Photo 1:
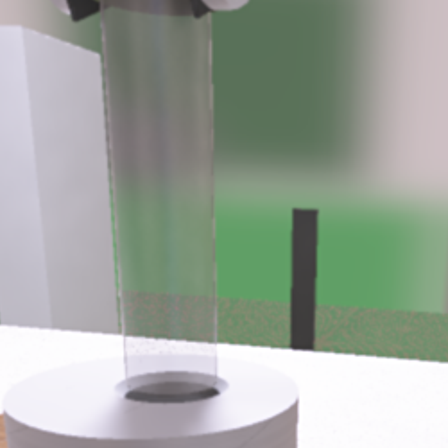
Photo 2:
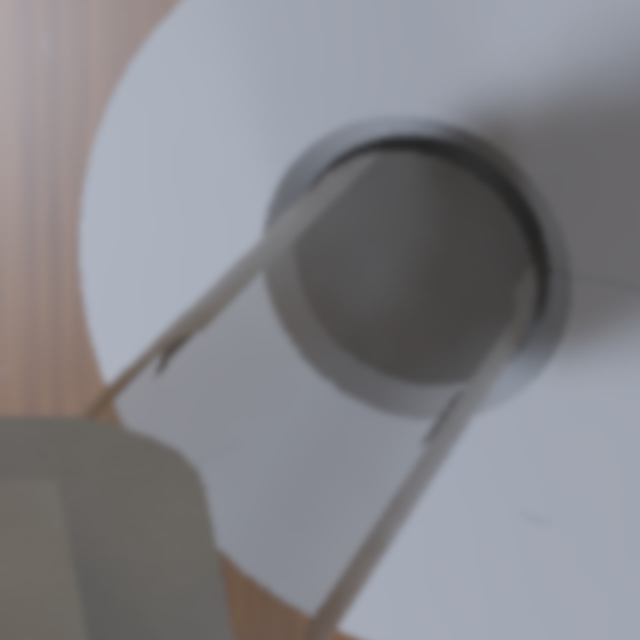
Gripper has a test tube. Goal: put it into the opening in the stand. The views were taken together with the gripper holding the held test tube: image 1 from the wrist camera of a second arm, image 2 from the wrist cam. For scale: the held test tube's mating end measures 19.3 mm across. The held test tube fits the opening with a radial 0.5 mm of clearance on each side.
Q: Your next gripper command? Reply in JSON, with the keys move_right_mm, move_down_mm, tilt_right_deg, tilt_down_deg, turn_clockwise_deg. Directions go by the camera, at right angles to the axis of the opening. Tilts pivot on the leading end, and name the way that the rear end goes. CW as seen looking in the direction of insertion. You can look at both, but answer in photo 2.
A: {"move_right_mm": 0.0, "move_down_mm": 0.0, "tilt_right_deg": 0, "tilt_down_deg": 0, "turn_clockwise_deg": 0}
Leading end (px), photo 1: (172, 385)
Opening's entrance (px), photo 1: (172, 386)
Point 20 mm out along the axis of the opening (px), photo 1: (168, 293)
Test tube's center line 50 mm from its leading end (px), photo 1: (161, 135)
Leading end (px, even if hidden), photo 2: (412, 270)
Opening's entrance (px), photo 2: (412, 269)
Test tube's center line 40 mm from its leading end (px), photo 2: (237, 481)
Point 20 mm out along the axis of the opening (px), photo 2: (335, 363)
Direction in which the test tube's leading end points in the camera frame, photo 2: [0.41, -0.17, 0.89]
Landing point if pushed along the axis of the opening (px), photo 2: (412, 269)
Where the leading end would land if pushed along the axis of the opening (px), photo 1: (172, 386)
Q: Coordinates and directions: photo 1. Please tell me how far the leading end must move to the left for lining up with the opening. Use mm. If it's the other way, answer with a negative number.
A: 0
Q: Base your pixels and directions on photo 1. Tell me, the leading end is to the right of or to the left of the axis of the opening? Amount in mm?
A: 0 mm
